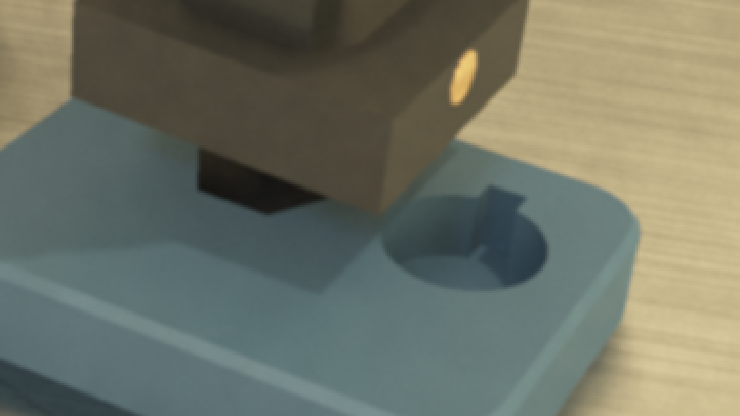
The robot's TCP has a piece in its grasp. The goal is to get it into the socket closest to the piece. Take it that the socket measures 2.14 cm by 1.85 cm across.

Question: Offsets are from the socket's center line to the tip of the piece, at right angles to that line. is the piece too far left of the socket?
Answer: no

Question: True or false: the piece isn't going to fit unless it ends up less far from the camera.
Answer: False

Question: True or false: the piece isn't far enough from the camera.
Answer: True

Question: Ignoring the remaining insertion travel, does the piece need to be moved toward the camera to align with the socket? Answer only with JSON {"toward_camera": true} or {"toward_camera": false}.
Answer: {"toward_camera": false}

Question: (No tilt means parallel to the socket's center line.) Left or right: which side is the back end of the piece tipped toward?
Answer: Right
